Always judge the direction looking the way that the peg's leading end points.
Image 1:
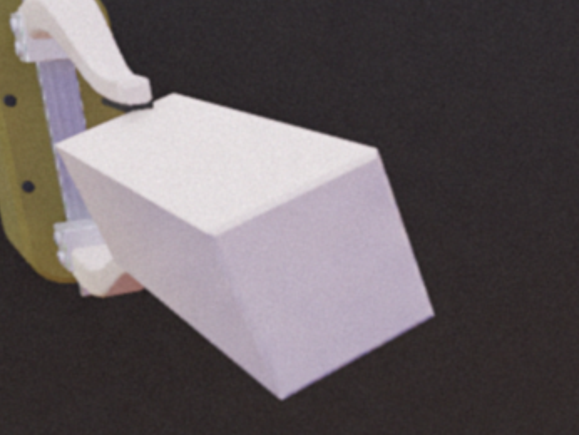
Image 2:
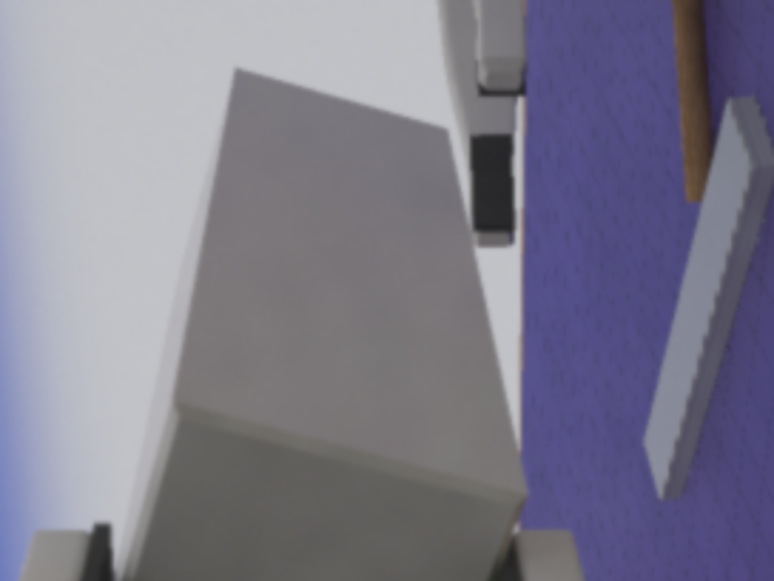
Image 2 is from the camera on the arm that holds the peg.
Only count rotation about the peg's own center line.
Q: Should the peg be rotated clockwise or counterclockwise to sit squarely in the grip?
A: counterclockwise

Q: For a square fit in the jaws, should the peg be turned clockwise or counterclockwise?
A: counterclockwise
